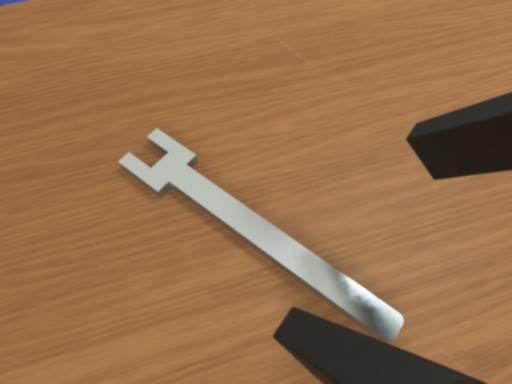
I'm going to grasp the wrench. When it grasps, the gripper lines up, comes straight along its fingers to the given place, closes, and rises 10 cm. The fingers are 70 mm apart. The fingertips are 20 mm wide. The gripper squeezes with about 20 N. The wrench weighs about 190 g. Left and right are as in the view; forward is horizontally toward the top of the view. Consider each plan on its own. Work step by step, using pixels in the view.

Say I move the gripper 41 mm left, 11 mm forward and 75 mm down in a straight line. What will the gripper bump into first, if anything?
Path of the gripper's tip: [374, 233] to [247, 265]
Height above the table: 74 mm to -1 mm
After 79 mm, a finger hits the table at [312, 215].
Answer: The table

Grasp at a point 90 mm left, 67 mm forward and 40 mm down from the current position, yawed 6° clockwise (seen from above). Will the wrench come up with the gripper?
Open fingertips: [97, 182] and [204, 102]
Their height above the table: 34 mm
Way in: clear.
Between the pads: nothing. They close 25 mm short of it.
Answer: No.

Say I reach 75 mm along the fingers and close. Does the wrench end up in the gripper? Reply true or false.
Open fingertips: [217, 284] and [299, 183]
Their height above the table: 13 mm
Way in: clear.
The fingers overlap it by 2 mm from their tips.
Width at the pads: 14 mm
Once gripped, the pads press on it head-on.
Weight: about 190 g
Center of mass: [238, 219]
The pads can hold that.
Answer: true

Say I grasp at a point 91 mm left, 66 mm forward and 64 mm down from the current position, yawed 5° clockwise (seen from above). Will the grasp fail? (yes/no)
Open fingertips: [112, 207] and [206, 132]
Their height above the table: 10 mm
Way in: clear.
The fingers overlap it by 5 mm from their tips.
Width at the pads: 32 mm
Once gripped, the pads press on it about 5° from head-on.
Weight: about 190 g
Center of mass: [238, 219]
The pads can hold that.
Answer: no

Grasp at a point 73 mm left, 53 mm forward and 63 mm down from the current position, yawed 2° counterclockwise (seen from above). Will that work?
Open fingertips: [147, 234] and [229, 145]
Their height above the table: 11 mm
Way in: clear.
The fingers overlap it by 4 mm from their tips.
Width at the pads: 14 mm
Once gripped, the pads press on it head-on.
Weight: about 190 g
Center of mass: [238, 219]
The pads can hold that.
Answer: Yes.

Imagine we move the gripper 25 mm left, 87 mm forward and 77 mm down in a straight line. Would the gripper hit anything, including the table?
Path of the gripper's tip: [374, 233] to [274, 150]
Height above the table: 74 mm to -3 mm
After 94 mm, a finger hits the wrench at [251, 228].
Answer: Yes.
